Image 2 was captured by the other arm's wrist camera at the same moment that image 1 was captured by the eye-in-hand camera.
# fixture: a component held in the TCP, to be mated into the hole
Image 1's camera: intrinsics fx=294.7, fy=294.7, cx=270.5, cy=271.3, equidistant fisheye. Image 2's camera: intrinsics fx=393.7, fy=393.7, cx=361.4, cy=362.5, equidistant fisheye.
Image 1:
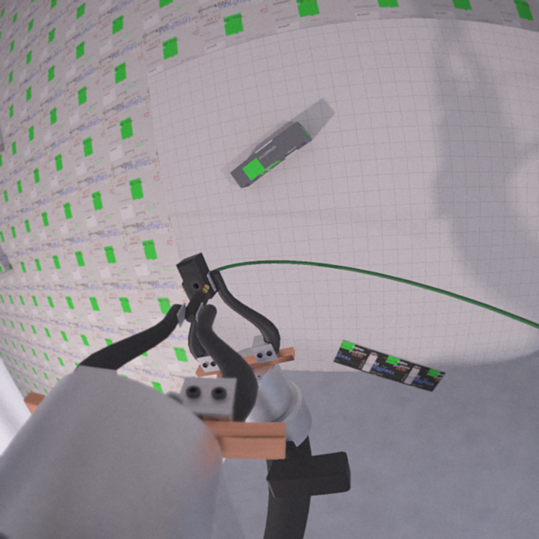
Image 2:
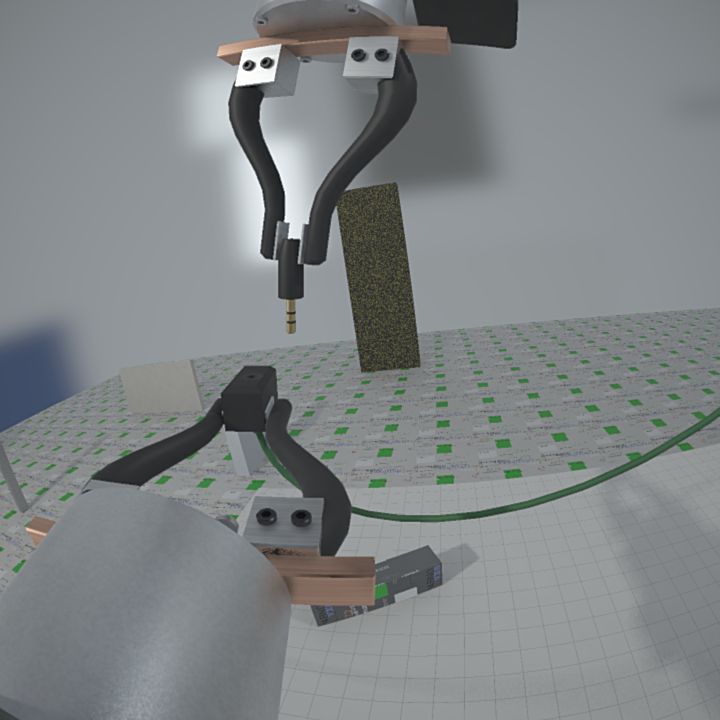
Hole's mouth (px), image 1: [195, 286]
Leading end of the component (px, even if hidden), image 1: [206, 286]
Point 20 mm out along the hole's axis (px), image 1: [184, 297]
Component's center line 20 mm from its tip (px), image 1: [197, 303]
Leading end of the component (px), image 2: [291, 333]
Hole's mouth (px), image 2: [252, 376]
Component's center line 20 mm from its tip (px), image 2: [290, 280]
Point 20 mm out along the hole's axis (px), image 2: [248, 325]
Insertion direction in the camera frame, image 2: [0.00, 0.96, 0.27]
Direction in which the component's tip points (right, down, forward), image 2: [-0.05, 0.93, 0.37]
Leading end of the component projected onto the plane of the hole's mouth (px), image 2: [293, 375]
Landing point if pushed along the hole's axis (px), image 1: [214, 277]
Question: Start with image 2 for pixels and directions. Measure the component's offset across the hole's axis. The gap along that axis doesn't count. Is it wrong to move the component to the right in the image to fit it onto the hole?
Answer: Yes
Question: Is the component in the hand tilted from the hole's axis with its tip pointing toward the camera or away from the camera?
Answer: Away
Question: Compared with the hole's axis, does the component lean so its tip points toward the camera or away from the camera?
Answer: Away
